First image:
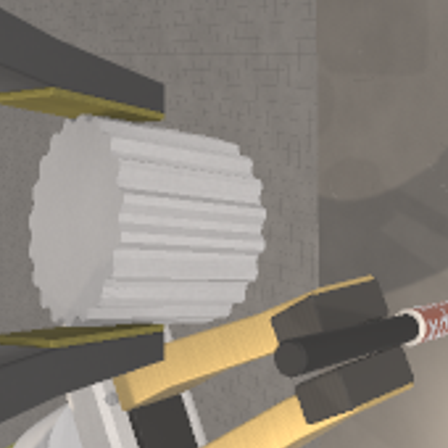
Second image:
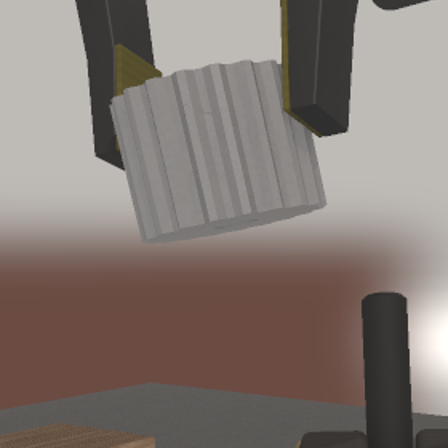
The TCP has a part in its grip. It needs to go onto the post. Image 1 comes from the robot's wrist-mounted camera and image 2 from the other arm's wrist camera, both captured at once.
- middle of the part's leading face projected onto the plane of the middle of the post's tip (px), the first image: (263, 232)
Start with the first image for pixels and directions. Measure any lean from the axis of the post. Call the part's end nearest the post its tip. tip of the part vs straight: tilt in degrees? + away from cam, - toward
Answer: -16.9°
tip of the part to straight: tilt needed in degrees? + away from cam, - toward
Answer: +16.9°
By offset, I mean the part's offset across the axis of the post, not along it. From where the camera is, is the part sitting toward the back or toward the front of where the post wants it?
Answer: back
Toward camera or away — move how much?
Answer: 3.1 mm toward the camera.
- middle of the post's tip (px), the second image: (383, 296)
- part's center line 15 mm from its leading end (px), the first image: (128, 223)
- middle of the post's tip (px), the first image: (288, 358)
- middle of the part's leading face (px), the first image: (210, 230)
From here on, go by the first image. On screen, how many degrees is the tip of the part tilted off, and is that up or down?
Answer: 4.9°, down
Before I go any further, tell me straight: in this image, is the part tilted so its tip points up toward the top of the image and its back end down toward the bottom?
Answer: No
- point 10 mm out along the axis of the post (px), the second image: (381, 239)
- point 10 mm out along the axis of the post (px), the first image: (256, 366)
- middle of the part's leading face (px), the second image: (235, 224)
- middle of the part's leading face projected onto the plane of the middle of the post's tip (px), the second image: (237, 308)
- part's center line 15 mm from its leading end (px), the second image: (216, 139)
